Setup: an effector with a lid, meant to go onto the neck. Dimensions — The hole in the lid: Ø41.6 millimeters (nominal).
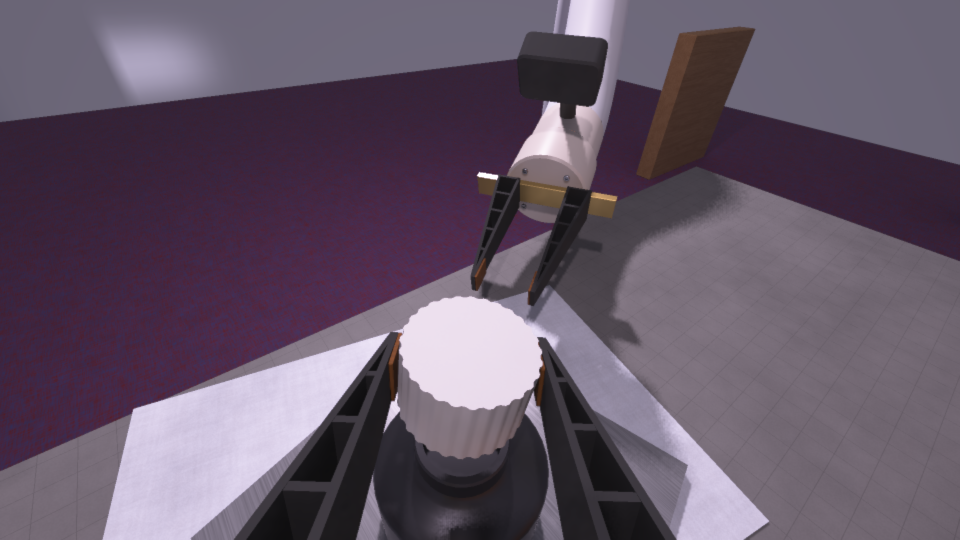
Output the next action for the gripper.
Swing the lid's top 6.2° to the left, pivoting on its leading end. Shift the lid 0.8 mm to the right and 1.7 mm further from the camera. Then slide it straight on.
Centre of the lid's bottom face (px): (461, 395)
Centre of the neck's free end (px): (462, 435)
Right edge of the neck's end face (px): (508, 436)
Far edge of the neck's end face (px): (463, 395)
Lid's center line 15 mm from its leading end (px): (466, 370)
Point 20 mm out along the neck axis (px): (463, 407)
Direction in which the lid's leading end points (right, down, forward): [-0.14, 0.78, 0.61]
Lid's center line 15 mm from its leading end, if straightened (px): (461, 369)
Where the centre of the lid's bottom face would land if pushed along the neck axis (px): (460, 439)
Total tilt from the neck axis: 6.2°
